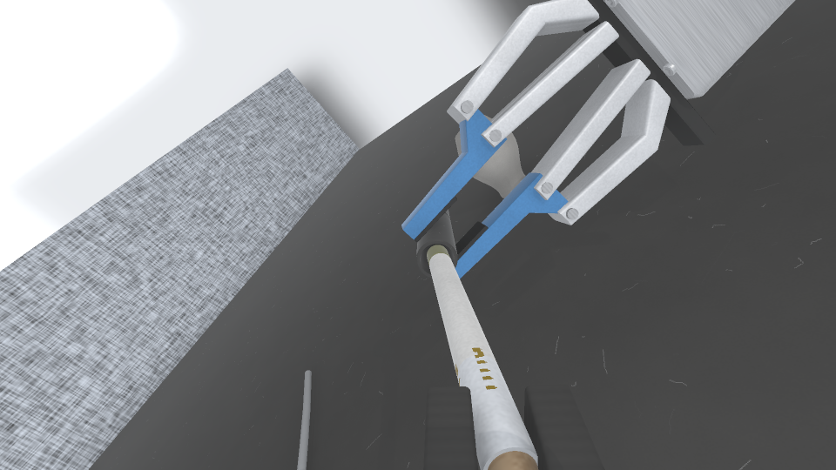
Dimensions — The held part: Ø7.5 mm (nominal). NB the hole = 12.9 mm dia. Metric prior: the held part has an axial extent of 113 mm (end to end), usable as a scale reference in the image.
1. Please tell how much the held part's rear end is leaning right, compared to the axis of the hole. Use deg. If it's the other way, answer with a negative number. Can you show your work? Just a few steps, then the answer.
Leading end at (437, 254)
50 mm back along its center line: (458, 315)
If it were straight, that would be at (442, 330)
The difference has a component of 16.7 px right
At about 4.28 px/mm, that's 16.7 / 4.28 = 3.9 mm
Its rear end leans asin(3.9 / 50) = 4° that way, so its leading end points left
=> 4

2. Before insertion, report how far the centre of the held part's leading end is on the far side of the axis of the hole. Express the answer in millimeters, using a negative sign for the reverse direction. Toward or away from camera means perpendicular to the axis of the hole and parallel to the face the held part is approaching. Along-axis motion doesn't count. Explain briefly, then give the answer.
Leading end at (437, 254), hole at (437, 259)
Gap along the axis ≈ 6.9 mm
Pushed straight in, it lands at (436, 247)
Its miss has a component of 12.2 px towards the camera
Scale that way ≈ 2.52 px/mm
Offset = 12.2 / 2.52 = 4.8 mm
=> -4.8

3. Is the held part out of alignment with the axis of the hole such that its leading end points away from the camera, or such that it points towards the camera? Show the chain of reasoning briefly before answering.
If it were straight, the held part would be seen about 21° from end-on
It's seen about 17° from end-on
Its rear end leans 21 - 17 = 4° towards the camera, so its leading end points away from the camera
=> away
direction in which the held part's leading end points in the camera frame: [-0.05, -0.24, 0.97]
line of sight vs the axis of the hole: 22 deg
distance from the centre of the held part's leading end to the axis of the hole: 4.8 mm
